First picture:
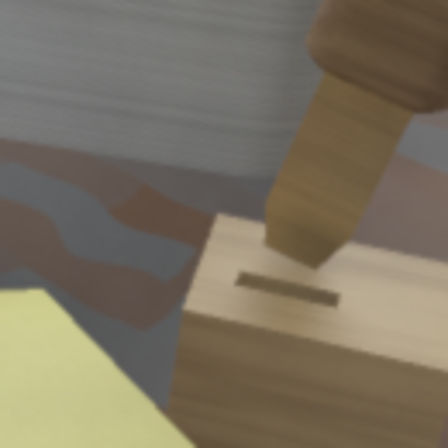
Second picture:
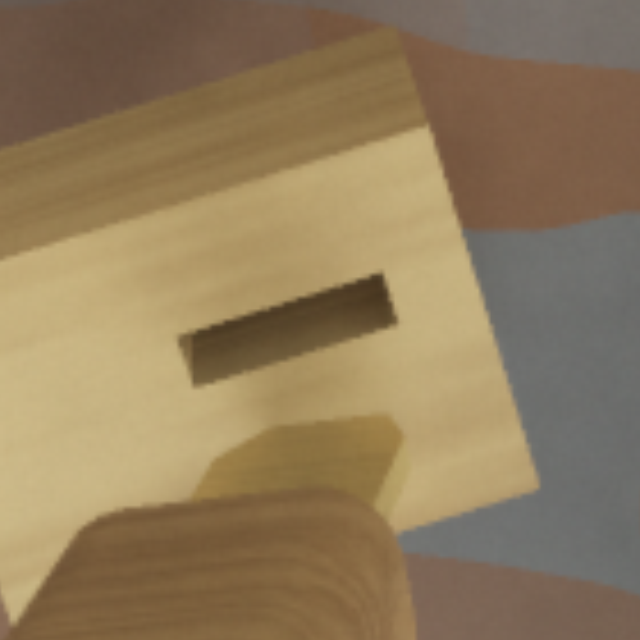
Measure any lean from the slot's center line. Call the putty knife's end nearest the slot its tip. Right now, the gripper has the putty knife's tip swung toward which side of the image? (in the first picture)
Left
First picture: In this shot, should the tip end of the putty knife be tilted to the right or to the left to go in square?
It should be tilted to the right.
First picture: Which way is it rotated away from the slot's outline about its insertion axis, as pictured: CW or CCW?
CW
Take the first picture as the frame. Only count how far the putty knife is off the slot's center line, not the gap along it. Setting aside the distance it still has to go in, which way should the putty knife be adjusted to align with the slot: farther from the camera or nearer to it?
Nearer
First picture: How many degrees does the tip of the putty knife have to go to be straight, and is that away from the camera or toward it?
4°, toward the camera
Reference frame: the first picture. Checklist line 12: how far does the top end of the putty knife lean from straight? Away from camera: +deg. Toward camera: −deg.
-4°
